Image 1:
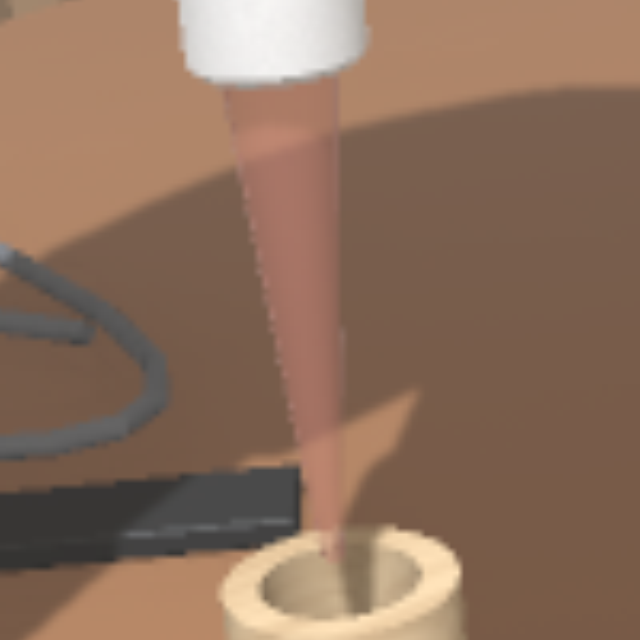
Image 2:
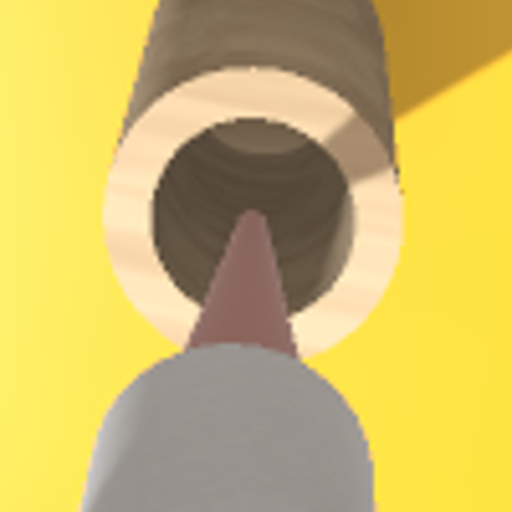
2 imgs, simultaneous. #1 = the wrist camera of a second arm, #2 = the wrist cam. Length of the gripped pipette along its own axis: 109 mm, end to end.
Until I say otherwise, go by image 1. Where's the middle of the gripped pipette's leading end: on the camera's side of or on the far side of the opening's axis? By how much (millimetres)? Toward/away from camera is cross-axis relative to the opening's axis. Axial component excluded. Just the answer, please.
0 mm

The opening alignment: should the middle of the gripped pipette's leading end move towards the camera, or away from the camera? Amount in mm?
0 mm

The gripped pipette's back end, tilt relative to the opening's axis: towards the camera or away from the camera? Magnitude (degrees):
0°

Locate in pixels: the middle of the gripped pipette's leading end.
(333, 557)

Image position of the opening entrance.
(340, 580)

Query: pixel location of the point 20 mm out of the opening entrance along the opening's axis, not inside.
(318, 390)

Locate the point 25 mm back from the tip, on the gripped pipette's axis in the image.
(305, 316)

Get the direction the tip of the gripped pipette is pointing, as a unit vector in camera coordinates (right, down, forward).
[0.06, 0.82, 0.57]

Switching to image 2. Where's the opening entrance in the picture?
(253, 222)

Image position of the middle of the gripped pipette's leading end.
(252, 224)

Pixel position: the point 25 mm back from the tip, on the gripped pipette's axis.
(243, 333)

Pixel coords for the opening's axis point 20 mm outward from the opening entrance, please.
(246, 306)

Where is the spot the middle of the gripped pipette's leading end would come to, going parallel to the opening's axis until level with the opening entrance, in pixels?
(253, 215)

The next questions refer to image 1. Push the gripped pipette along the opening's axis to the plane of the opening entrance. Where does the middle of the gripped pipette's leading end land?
(335, 579)
